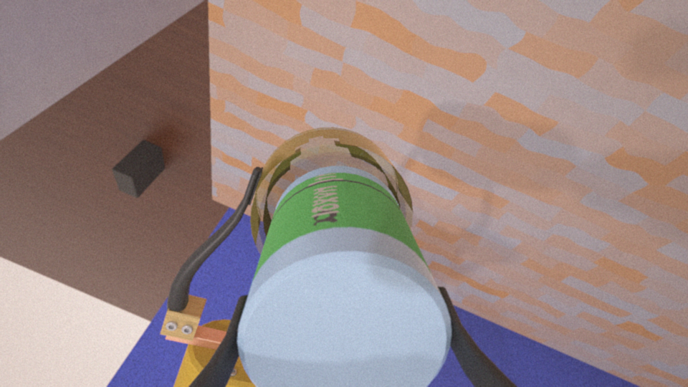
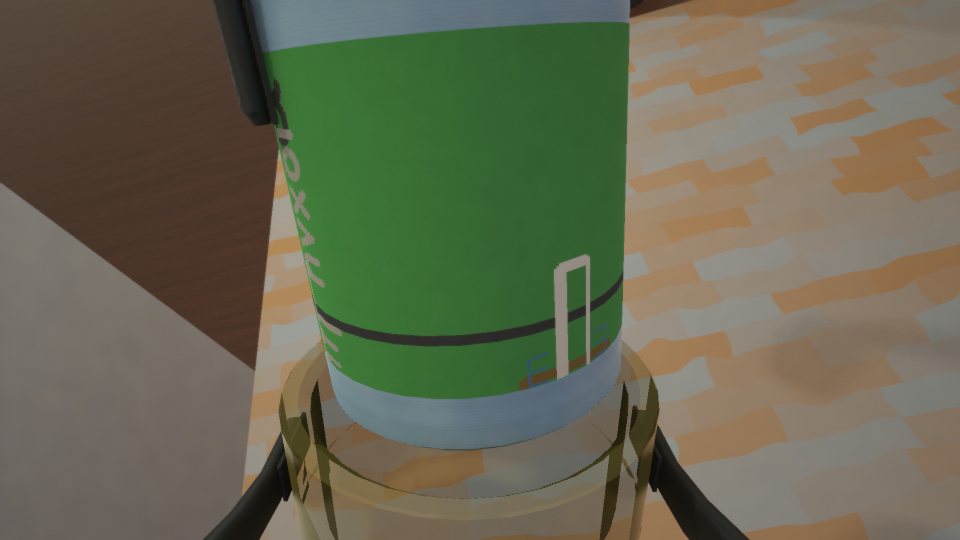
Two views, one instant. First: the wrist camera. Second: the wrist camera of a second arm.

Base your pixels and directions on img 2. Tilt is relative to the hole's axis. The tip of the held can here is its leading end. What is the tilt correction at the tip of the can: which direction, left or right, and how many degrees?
Left, 4°
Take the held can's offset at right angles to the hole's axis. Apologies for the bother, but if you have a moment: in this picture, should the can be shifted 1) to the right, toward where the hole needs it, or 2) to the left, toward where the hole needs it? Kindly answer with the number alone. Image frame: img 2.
2
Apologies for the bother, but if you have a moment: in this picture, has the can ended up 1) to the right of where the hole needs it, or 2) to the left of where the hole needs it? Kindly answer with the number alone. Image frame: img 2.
1
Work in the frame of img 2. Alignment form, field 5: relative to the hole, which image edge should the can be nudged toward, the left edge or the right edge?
Left edge
